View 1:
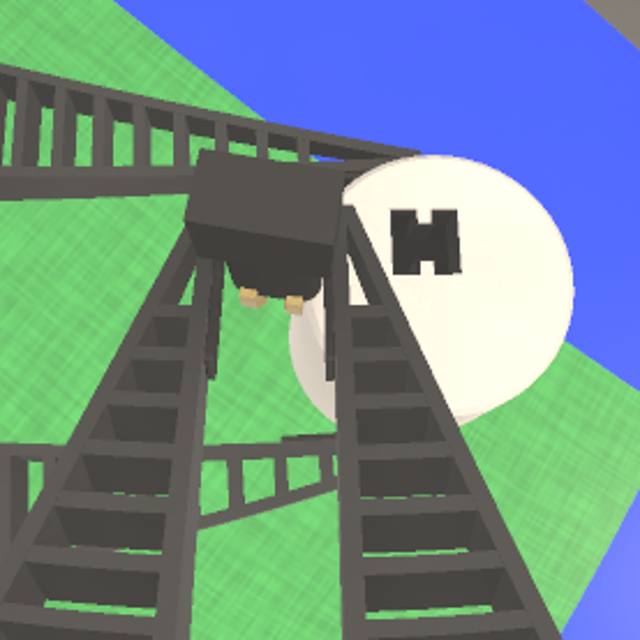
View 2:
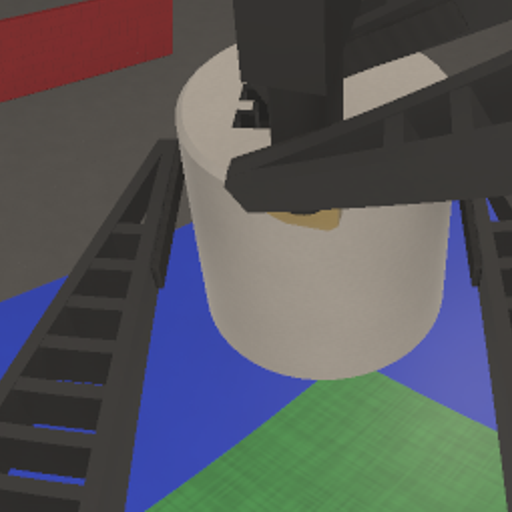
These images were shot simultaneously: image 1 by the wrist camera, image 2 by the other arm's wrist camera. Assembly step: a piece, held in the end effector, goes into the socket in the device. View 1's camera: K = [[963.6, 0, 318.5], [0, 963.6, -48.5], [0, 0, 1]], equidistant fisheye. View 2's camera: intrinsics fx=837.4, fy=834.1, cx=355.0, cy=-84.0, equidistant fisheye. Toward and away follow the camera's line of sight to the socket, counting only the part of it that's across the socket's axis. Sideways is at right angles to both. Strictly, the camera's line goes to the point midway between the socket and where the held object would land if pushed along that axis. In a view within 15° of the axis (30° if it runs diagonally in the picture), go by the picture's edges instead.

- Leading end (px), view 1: [278, 288]
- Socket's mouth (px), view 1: [425, 241]
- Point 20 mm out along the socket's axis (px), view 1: [452, 197]
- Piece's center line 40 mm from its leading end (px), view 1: [265, 200]
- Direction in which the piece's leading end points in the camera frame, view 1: [0.00, 0.56, 0.83]
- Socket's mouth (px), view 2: [273, 106]
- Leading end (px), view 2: [312, 211]
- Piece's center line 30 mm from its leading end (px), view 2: [303, 15]
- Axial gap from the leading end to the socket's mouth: 1.0 mm
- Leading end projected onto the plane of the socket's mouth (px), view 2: [312, 216]
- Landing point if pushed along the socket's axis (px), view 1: [277, 289]
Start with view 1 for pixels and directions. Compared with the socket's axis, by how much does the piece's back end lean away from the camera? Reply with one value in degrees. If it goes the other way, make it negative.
-2
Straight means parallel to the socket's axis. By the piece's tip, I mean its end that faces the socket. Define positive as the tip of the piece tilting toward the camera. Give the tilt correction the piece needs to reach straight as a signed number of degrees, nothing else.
2
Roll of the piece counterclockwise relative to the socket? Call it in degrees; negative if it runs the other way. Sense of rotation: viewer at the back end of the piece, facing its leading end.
-10
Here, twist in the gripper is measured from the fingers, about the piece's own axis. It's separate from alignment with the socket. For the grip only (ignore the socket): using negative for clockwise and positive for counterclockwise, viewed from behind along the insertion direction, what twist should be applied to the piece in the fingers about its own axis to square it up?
10°
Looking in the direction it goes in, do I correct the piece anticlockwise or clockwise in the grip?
anticlockwise
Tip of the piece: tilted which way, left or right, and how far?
4° to the right
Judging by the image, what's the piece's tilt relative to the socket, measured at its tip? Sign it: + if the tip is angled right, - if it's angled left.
4°
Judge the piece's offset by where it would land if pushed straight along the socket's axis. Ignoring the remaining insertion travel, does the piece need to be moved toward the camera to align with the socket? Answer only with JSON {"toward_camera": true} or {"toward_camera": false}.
{"toward_camera": false}
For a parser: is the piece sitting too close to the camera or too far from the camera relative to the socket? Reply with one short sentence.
It is too close to the camera.
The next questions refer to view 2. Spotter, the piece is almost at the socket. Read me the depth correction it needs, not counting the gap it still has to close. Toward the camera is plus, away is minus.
-23.2 mm
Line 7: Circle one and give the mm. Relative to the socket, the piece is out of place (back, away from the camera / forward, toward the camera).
Forward, toward the camera, 23.2 mm
